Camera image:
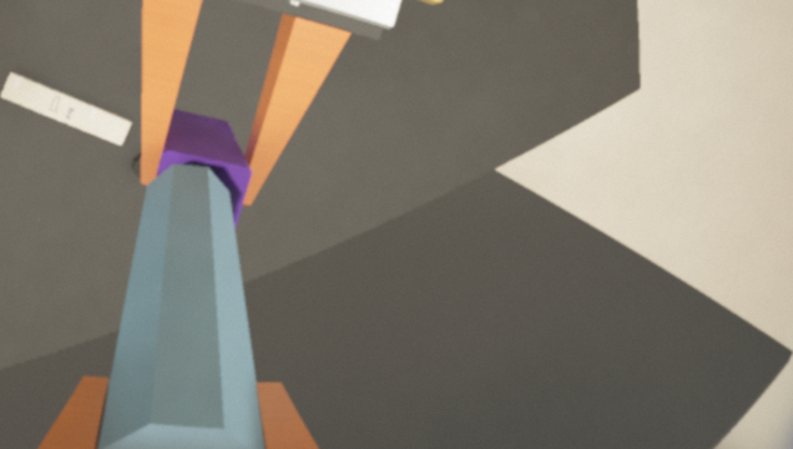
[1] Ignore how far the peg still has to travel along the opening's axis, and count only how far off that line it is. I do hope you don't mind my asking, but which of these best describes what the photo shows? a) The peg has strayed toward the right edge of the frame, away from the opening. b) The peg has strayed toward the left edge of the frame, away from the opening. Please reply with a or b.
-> b

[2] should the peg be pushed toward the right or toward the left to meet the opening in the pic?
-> toward the right

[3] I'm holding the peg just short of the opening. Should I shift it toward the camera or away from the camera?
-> I should shift it away from the camera.

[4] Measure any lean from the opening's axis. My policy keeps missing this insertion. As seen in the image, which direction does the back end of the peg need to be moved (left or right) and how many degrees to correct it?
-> Right, 4 degrees

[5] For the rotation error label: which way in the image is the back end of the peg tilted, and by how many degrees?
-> Left, 4°

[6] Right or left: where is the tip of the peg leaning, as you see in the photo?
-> right
